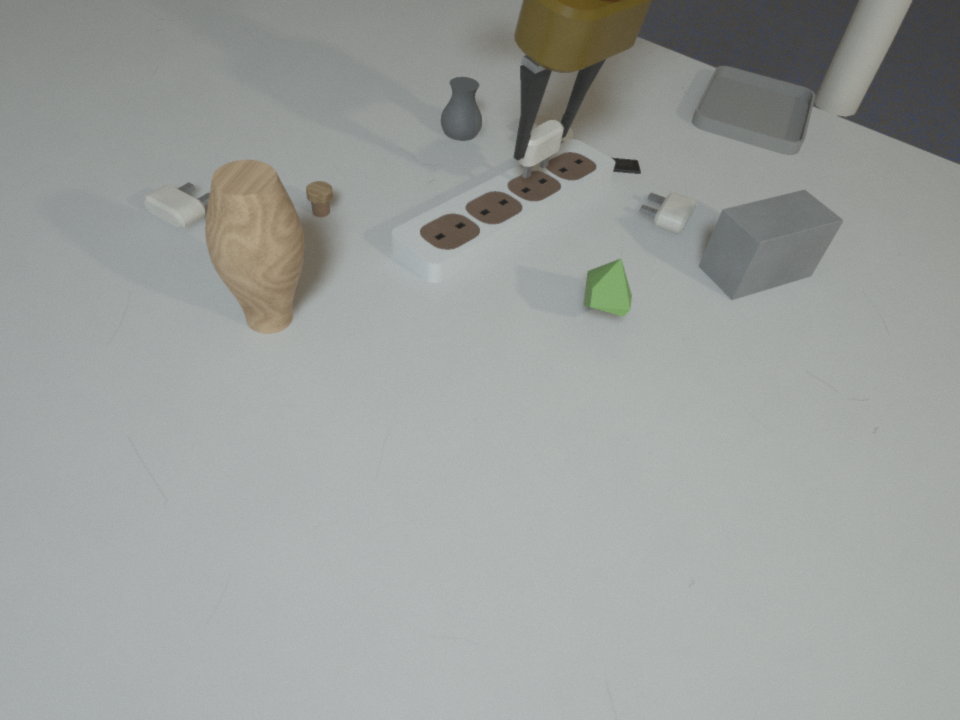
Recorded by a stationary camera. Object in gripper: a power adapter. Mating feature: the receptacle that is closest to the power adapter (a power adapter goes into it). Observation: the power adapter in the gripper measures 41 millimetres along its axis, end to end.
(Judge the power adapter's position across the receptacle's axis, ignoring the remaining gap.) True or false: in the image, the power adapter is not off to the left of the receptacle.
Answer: False
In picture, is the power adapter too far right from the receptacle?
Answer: No
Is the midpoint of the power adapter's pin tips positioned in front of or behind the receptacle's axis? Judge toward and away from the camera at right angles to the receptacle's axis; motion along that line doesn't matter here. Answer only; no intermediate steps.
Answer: Behind
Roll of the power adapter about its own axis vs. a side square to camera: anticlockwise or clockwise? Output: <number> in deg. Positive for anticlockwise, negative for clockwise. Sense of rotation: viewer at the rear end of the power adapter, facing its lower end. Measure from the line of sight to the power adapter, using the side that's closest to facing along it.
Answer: -36
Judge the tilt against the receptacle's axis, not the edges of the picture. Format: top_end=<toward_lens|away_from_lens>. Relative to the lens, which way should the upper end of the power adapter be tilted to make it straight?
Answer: top_end=away_from_lens
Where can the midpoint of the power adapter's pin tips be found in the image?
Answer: (535, 171)
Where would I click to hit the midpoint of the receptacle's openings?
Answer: (534, 185)
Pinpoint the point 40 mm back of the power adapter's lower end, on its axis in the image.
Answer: (542, 130)
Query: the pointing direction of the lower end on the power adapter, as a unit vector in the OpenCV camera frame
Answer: [-0.08, 0.62, 0.78]
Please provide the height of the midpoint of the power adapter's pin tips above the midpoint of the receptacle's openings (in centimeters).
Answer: 1.0 cm
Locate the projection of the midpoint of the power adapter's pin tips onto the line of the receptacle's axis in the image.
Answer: (536, 175)
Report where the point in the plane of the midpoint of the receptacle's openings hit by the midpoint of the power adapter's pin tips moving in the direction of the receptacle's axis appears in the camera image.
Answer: (533, 181)
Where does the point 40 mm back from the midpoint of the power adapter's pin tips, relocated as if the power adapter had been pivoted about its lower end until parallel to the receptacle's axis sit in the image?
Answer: (542, 128)
